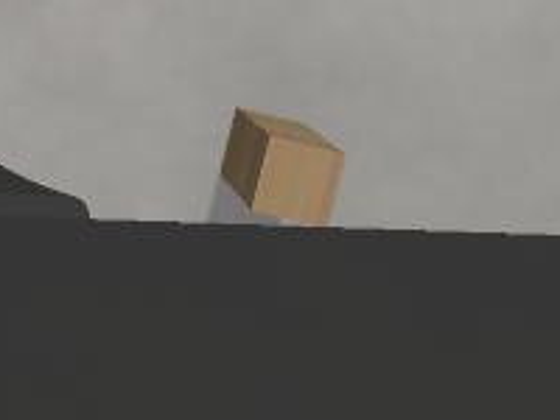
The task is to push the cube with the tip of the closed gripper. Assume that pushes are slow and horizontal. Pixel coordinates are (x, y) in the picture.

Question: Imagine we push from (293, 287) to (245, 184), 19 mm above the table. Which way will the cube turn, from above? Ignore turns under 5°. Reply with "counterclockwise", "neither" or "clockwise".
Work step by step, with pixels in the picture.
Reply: In the picture, it goes mostly up.
The center of mass is at (279, 164). Projected to the push's height, it's at (290, 175).
The push's line passes left of the center of mass.
Pushing up, left of the center of mass, turns it clockwise.
Answer: clockwise
